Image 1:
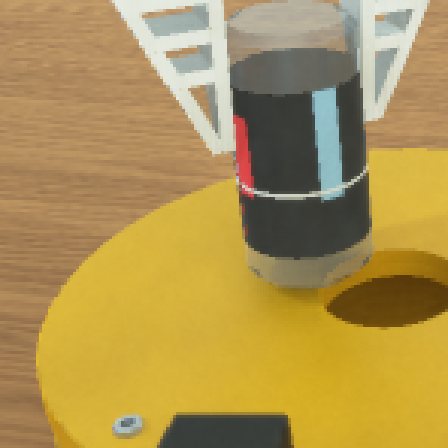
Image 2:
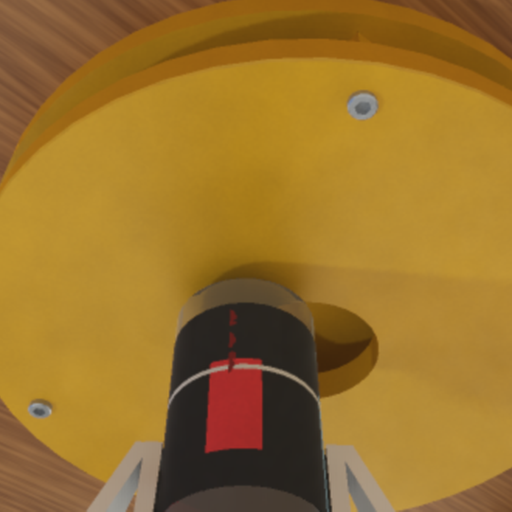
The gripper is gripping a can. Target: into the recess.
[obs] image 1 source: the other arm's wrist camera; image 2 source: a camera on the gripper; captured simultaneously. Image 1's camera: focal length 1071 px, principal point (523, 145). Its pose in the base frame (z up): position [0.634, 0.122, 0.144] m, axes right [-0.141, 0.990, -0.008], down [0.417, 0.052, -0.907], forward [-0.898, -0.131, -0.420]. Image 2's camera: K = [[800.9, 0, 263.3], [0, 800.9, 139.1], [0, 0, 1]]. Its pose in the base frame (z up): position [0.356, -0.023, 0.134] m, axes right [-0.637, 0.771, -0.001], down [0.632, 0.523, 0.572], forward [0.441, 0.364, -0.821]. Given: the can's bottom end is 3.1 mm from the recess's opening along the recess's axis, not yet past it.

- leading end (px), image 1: (311, 261)
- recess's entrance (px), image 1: (392, 286)
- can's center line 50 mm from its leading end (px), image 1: (289, 34)
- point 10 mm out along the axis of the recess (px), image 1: (389, 244)
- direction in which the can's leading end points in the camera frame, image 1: [0.00, 0.91, 0.41]
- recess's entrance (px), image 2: (305, 353)
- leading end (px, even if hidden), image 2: (245, 320)
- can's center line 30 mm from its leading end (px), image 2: (243, 459)
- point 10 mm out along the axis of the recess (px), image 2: (307, 393)
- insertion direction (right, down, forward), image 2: [0.00, -0.57, 0.82]
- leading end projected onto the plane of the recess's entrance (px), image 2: (245, 307)
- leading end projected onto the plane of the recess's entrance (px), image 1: (313, 273)

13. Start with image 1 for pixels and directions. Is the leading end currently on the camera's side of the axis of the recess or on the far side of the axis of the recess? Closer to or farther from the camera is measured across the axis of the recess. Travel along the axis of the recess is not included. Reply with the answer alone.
far side

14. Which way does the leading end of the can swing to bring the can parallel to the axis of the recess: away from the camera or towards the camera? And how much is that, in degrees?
away, 1°
